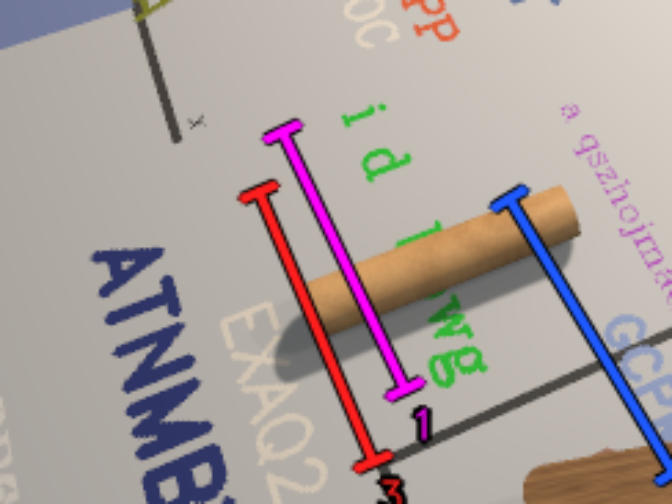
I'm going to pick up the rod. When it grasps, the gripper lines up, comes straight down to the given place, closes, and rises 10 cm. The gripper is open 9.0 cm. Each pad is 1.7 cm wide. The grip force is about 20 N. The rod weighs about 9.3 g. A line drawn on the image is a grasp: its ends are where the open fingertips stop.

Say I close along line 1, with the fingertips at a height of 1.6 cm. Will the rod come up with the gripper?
No
